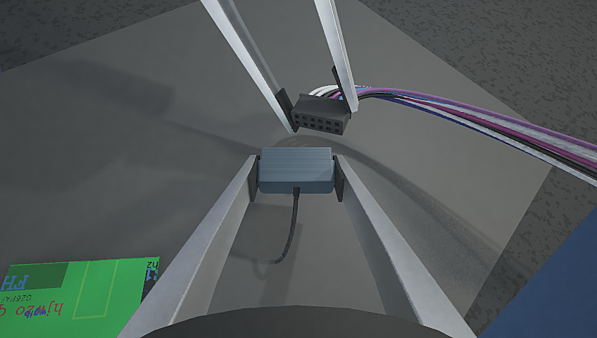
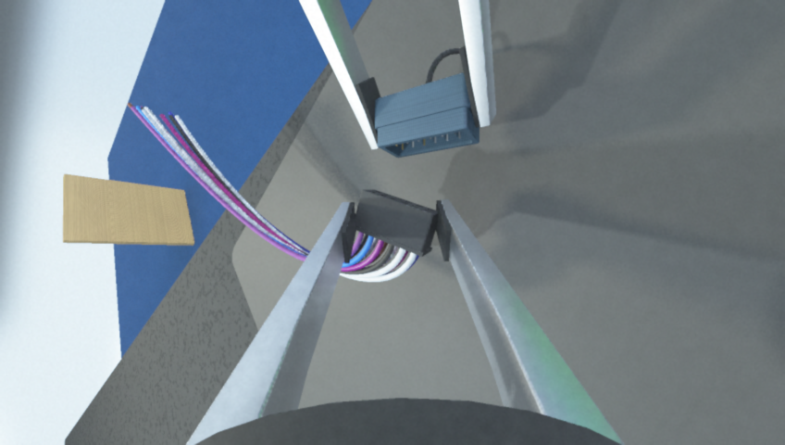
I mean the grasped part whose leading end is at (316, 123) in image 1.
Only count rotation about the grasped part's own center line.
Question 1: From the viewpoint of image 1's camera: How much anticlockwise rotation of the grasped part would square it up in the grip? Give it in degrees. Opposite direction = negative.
25
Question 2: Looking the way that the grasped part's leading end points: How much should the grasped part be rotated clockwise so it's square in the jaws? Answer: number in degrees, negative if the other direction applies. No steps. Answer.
25
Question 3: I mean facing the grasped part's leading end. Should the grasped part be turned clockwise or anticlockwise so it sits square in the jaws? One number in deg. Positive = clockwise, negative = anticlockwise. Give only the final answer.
-25
